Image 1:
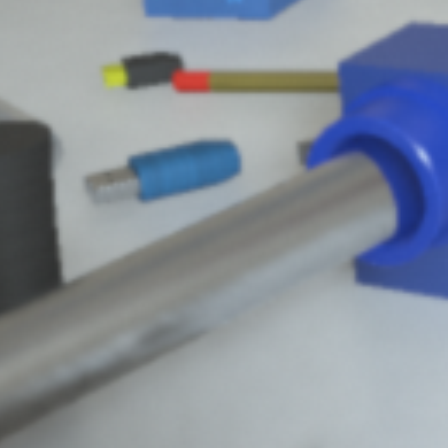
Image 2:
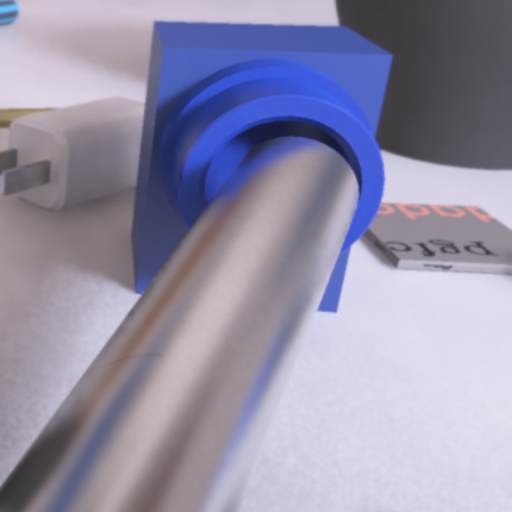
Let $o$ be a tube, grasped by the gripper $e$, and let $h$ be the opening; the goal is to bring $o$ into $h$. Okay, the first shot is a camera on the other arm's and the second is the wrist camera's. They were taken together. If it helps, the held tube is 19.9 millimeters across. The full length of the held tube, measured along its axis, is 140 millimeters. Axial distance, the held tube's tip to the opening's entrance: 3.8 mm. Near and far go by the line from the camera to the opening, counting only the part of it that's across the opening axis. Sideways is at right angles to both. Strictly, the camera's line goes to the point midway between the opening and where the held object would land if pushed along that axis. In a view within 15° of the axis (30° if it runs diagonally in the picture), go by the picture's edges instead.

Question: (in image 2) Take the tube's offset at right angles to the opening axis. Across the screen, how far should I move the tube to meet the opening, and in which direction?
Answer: 1.7 mm to the left
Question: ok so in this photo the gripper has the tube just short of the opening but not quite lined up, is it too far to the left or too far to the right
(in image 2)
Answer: too far to the right
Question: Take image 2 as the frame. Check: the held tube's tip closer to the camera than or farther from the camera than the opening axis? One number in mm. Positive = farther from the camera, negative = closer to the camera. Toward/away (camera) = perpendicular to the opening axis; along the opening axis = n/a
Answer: 0.0
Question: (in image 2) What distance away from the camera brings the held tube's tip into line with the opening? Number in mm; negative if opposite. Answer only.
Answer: 0.0
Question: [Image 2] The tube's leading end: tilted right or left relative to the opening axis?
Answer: Right
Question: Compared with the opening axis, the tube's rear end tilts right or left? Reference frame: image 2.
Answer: Left
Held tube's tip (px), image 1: x=366, y=195
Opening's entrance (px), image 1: x=370, y=192
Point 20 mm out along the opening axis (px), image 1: x=317, y=230
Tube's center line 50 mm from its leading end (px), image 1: x=153, y=301
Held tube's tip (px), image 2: x=292, y=192
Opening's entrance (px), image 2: x=278, y=189
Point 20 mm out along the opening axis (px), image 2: x=303, y=233
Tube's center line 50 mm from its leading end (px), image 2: x=208, y=342
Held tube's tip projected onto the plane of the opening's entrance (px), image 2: x=287, y=184
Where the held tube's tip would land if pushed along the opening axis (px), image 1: x=376, y=189
